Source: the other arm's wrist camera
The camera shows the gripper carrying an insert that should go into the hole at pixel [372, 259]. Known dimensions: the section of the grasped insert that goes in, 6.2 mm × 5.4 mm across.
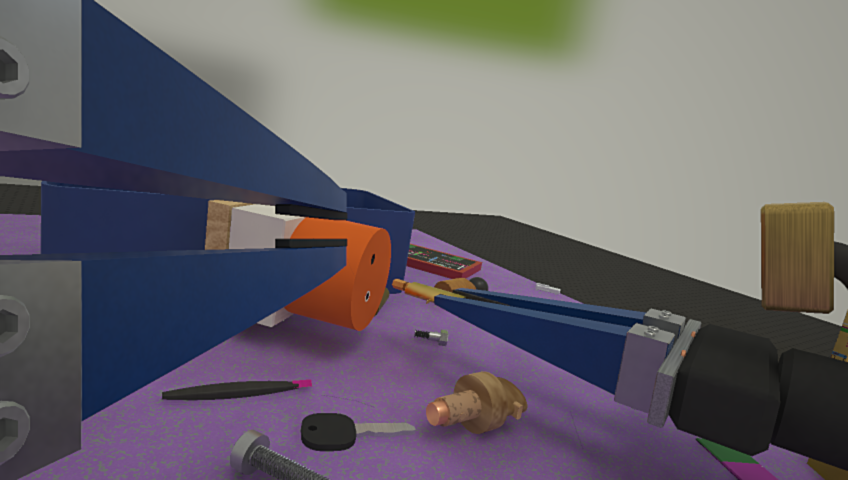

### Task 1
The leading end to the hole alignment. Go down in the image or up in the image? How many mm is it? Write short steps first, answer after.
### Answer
Leading end at (394, 283), hole at (372, 259)
Gap along the axis ≈ 7.9 mm
Pushed straight in, it lands at (383, 280)
Its miss has a component of 18.2 px down in the image
Scale that way ≈ 1.62 px/mm
Offset = 18.2 / 1.62 = 11.2 mm
=> up, 11.2 mm

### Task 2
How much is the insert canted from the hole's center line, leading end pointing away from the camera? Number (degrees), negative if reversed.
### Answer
20

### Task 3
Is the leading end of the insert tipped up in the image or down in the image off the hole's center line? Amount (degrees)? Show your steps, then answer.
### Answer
Leading end at (394, 283)
20 mm back along its center line: (420, 290)
If it were straight, that would be at (424, 290)
The difference has a component of 1.3 px down in the image
At about 1.6 px/mm, that's 1.3 / 1.6 = 0.8 mm
Its tail end leans asin(0.8 / 20) = 2° that way, so its leading end points up in the image
=> up, 2 degrees

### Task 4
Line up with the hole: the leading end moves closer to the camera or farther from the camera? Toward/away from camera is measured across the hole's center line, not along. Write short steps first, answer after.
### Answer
Leading end at (394, 283), hole at (372, 259)
Gap along the axis ≈ 7.9 mm
Pushed straight in, it lands at (383, 280)
Its miss has a component of 15.3 px farther from the camera
Scale that way ≈ 0.48 px/mm
Offset = 15.3 / 0.48 = 31.9 mm
=> closer

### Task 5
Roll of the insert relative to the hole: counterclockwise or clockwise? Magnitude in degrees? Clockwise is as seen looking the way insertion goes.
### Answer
Unclear from this view: somewhere between 14 degrees clockwise and 35 degrees counterclockwise. I'd look again from closer, or from another side.
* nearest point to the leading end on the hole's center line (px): (385, 262)
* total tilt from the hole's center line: 20 degrees
